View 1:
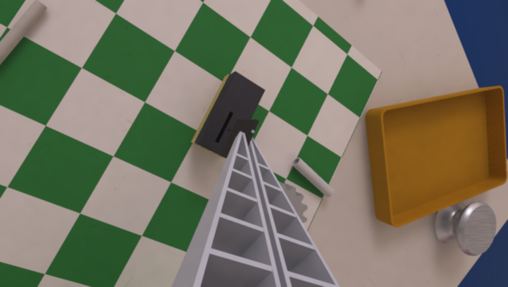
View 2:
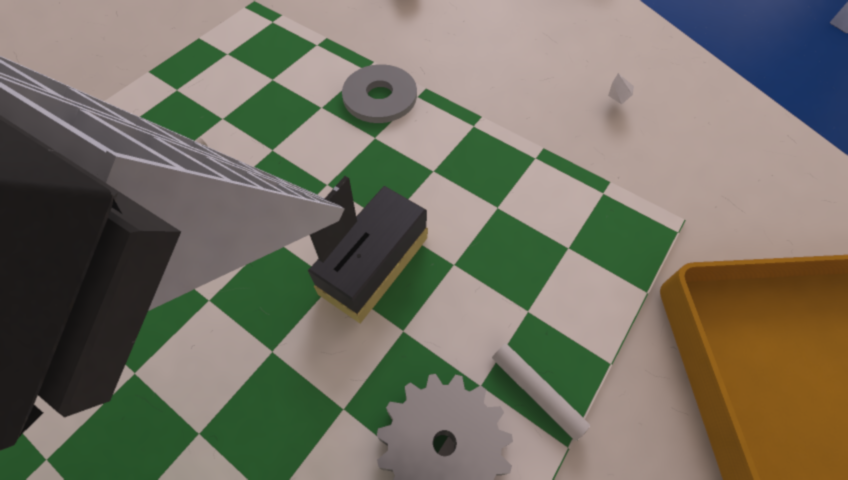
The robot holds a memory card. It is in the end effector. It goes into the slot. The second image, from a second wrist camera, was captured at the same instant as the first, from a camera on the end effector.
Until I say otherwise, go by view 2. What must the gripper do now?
Roll the memory card 2° clockwise, as seen from its back end. Move the memory card 4 mm right and 5 mm away from the camera. Then push it straight in.
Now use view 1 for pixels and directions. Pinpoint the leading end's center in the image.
(230, 137)
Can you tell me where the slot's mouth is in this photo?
(224, 127)
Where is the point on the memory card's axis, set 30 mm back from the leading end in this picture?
(247, 140)
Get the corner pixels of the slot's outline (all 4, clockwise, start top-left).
(230, 111), (233, 113), (218, 143), (214, 141)
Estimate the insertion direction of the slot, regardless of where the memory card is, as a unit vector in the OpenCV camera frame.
[-0.36, -0.06, 0.93]
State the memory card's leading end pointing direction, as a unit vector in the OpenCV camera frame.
[-0.39, -0.07, 0.92]
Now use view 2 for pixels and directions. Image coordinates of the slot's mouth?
(352, 251)
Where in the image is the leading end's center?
(338, 240)
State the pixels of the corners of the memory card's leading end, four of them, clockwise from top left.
(353, 219), (357, 221), (323, 263), (319, 260)
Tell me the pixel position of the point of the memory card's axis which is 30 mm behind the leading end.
(328, 201)
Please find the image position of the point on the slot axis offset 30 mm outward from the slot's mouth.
(342, 217)
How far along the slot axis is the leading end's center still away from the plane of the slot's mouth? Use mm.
21 mm
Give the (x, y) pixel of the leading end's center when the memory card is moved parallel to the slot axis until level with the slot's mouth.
(346, 263)
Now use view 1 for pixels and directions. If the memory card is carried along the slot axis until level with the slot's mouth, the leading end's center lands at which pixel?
(222, 136)
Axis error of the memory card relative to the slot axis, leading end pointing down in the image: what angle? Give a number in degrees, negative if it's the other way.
-1
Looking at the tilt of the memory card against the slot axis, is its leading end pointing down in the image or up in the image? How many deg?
up, 1°
